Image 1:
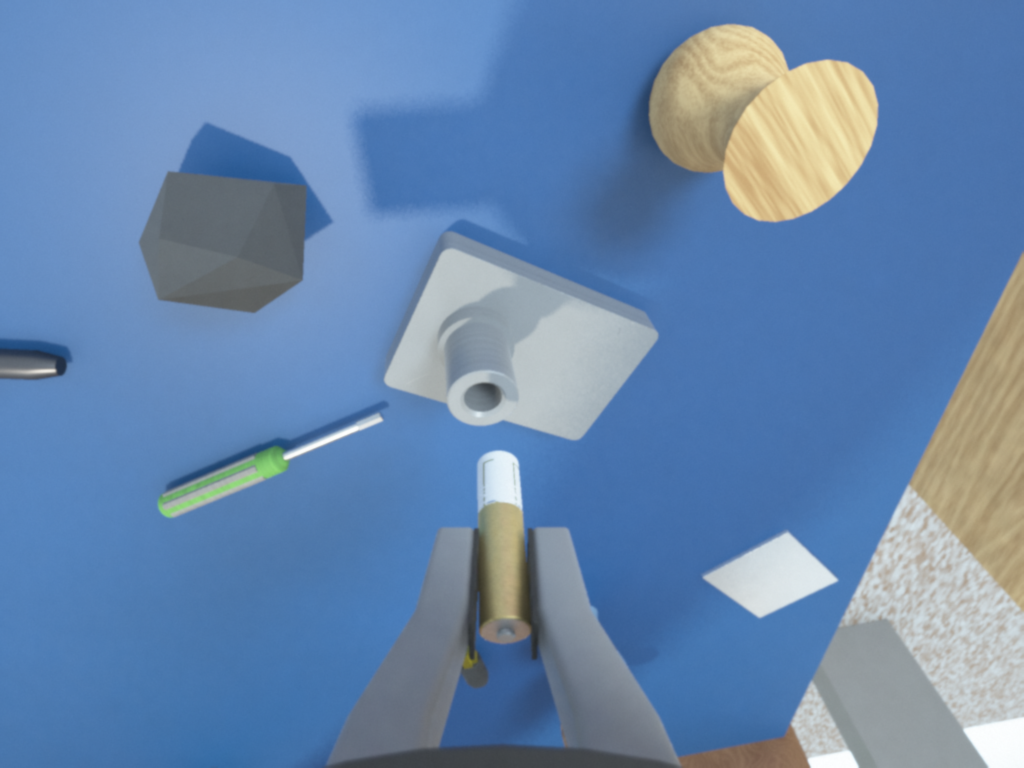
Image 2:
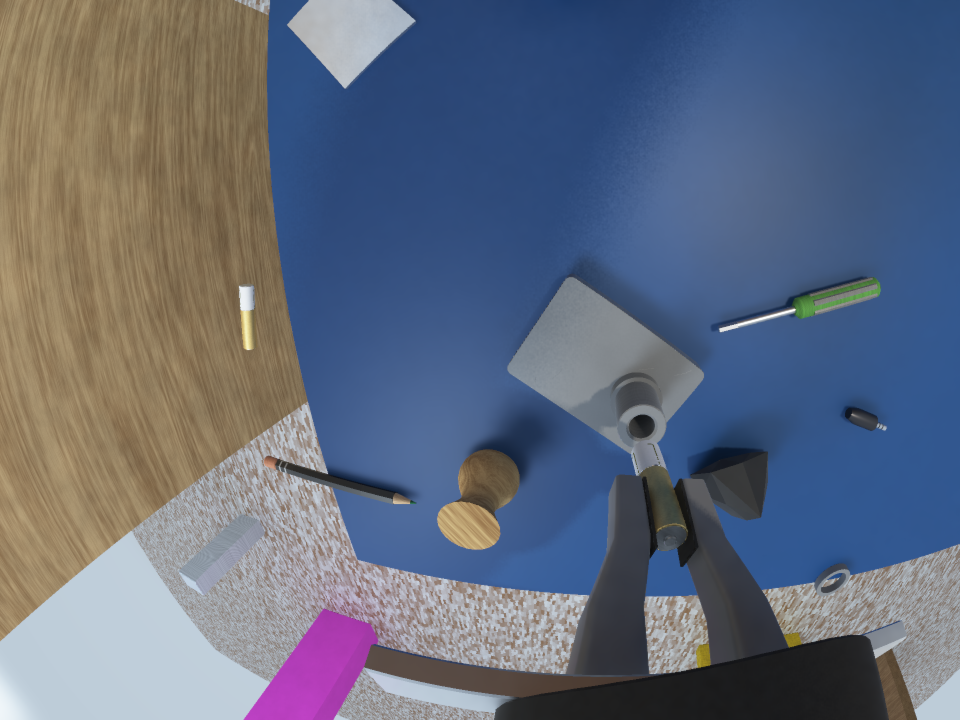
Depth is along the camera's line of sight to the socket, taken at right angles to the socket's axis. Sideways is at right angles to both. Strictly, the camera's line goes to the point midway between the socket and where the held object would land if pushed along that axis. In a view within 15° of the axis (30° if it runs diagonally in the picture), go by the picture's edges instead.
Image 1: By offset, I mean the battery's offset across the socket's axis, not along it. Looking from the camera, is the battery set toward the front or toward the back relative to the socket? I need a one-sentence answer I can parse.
It is set toward the back.
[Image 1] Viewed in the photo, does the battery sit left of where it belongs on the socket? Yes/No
No
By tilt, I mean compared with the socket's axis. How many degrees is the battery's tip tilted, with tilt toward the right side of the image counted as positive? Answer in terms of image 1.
4.2°
